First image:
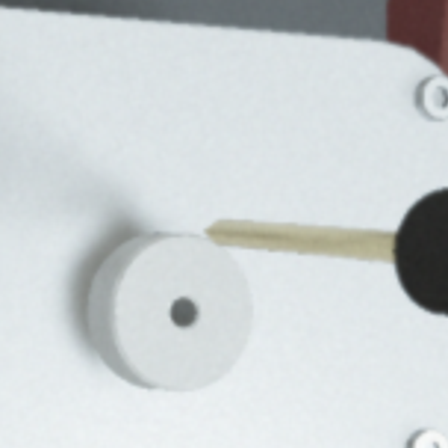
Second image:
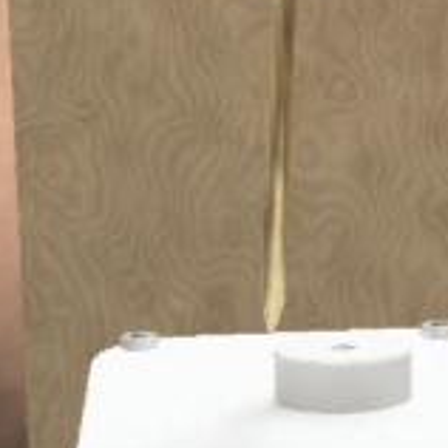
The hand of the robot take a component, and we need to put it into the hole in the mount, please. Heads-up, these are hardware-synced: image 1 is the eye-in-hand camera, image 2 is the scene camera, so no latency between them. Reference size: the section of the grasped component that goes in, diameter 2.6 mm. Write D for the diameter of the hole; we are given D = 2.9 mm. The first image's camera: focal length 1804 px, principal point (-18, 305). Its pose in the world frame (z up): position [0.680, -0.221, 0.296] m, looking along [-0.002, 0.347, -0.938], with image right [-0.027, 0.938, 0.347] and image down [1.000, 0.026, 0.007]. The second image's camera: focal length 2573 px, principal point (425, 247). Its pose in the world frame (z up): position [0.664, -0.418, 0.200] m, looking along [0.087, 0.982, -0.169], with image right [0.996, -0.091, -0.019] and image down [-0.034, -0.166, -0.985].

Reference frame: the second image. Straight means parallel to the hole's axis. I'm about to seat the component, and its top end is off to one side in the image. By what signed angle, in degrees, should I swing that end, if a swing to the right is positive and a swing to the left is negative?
-4°

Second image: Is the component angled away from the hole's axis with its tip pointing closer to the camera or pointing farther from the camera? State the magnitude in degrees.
Farther, 2°

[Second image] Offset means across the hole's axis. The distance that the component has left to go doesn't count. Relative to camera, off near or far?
Far
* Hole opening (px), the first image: (184, 312)
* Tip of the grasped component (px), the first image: (204, 230)
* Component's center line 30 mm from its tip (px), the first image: (366, 244)
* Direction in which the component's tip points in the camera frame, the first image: [-0.31, -0.08, 0.95]
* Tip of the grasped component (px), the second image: (270, 335)
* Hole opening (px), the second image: (342, 347)
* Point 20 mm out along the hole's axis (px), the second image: (337, 165)
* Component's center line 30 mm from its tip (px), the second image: (282, 63)
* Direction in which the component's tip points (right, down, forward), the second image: [-0.05, 0.98, 0.20]
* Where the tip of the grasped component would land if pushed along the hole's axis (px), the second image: (271, 347)
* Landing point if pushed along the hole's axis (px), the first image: (198, 231)
